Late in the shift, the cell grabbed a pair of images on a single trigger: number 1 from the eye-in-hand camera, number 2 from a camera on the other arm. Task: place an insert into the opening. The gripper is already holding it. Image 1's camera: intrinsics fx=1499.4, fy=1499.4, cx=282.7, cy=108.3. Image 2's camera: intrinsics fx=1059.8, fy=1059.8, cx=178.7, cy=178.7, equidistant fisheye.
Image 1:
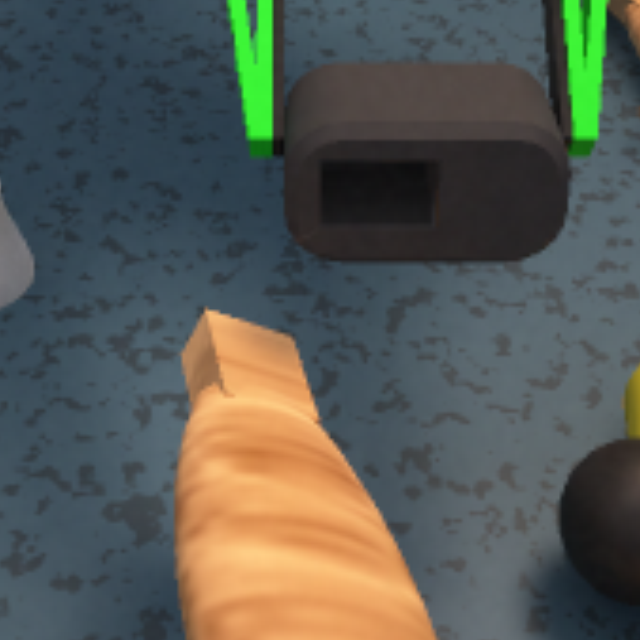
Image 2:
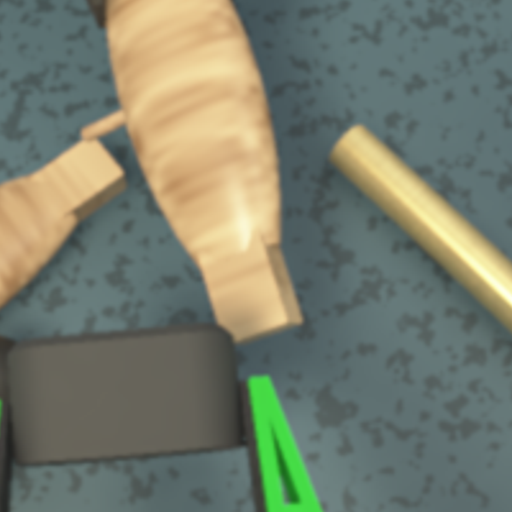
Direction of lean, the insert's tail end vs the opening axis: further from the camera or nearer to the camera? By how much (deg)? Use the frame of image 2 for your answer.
Further, 0.3 degrees

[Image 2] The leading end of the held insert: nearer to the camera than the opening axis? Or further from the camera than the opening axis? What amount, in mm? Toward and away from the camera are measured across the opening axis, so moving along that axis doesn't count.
Further, 20.3 mm

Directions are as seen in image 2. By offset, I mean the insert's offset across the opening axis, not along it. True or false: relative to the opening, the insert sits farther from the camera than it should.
True

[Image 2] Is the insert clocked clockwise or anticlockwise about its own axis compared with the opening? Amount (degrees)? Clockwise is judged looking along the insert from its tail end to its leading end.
Clockwise, 27.3 degrees

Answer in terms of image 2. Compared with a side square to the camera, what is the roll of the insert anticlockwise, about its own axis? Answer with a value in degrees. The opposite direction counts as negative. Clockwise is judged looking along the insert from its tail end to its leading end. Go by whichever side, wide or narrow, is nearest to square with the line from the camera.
-22.2
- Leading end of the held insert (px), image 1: (236, 343)
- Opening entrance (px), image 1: (378, 194)
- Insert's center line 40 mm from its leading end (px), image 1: (299, 580)
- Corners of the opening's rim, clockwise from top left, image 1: (320, 161), (438, 161), (434, 226), (319, 226)
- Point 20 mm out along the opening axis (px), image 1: (389, 289)
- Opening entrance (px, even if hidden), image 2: (159, 334)
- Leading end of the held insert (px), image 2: (264, 334)
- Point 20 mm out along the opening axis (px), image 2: (147, 205)
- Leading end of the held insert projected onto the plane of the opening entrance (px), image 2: (265, 342)
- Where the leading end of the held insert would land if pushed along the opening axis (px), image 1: (236, 337)

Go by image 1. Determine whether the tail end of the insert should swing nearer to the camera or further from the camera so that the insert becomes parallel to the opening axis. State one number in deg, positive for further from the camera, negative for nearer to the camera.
-0.8
